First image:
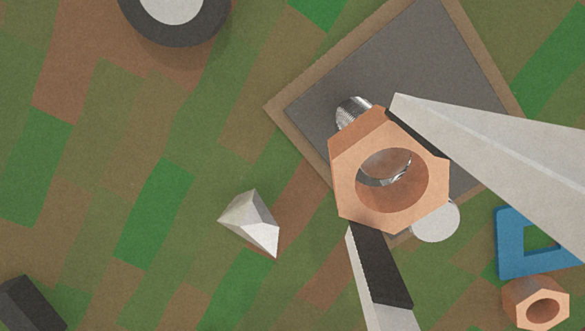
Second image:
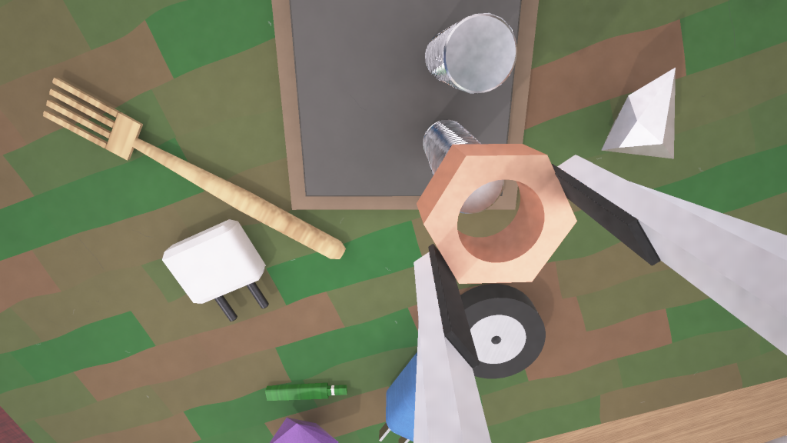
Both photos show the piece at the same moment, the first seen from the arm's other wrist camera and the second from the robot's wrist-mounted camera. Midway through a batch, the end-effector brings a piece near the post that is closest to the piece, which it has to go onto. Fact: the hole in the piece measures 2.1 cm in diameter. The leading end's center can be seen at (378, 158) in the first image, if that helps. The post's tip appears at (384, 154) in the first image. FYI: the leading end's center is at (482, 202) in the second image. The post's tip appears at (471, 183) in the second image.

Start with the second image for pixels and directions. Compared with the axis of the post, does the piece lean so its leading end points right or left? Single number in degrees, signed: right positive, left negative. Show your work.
Leading end at (482, 202)
10 mm back along its center line: (492, 213)
If it were straight, that would be at (490, 214)
The difference has a component of 2.0 px right
At about 3.94 px/mm, that's 2.0 / 3.94 = 0.5 mm
Its back end leans asin(0.5 / 10) = 3° that way, so its leading end points left
Answer: -3
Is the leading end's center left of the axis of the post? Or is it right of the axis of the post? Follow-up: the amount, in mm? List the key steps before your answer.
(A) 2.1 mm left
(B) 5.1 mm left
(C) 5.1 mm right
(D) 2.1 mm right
Leading end at (482, 202), post at (471, 183)
Gap along the axis ≈ 7.1 mm
Pushed straight on, it lands at (477, 194)
Its miss has a component of 7.2 px right
Scale that way ≈ 3.43 px/mm
Offset = 7.2 / 3.43 = 2.1 mm
Answer: D
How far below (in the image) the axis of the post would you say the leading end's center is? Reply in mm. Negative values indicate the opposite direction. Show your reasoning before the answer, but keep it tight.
Leading end at (482, 202), post at (471, 183)
Gap along the axis ≈ 7.1 mm
Pushed straight on, it lands at (477, 194)
Its miss has a component of 10.7 px down in the image
Scale that way ≈ 3.3 px/mm
Offset = 10.7 / 3.3 = 3.2 mm
Answer: 3.2
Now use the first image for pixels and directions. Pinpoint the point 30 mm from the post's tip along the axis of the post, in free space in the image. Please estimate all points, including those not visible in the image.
(412, 190)
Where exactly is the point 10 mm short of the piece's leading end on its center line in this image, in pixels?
(385, 171)
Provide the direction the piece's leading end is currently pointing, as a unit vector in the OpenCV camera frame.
[0.01, -0.42, 0.91]
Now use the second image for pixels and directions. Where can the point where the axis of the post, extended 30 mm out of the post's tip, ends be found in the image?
(495, 221)
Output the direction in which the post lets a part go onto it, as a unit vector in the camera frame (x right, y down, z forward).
[0.00, -0.37, 0.93]
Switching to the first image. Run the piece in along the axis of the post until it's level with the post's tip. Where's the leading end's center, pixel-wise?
(374, 151)
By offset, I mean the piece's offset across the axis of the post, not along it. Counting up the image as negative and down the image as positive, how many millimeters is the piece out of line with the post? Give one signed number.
-1.2 mm
